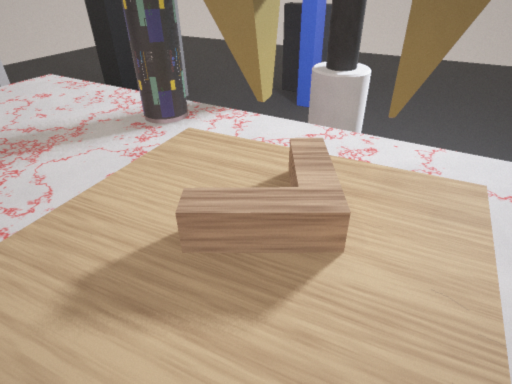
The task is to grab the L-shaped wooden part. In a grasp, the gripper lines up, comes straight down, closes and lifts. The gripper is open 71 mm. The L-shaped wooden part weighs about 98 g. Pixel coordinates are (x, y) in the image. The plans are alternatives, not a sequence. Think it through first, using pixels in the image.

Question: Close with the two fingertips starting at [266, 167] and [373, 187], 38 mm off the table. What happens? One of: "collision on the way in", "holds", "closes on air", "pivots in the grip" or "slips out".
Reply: Way in: clear.
Between the pads: nothing. They close 6 mm short of it.
Answer: closes on air

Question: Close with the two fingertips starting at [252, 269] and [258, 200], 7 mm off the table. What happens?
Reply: Way in: clear.
The fingers overlap it by 26 mm from their tips.
Width at the pads: 28 mm
Once gripped, the pads press on it head-on.
Weight: about 98 g
Center of mass: [285, 199], 31 mm horizontally from the middle of where it's gripped
The pads can hold that.
Answer: It's held firmly, and lifts cleanly.

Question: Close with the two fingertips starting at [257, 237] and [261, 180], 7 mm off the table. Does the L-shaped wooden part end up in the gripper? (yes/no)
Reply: Way in: a finger hits the L-shaped wooden part at [267, 206].
Answer: no
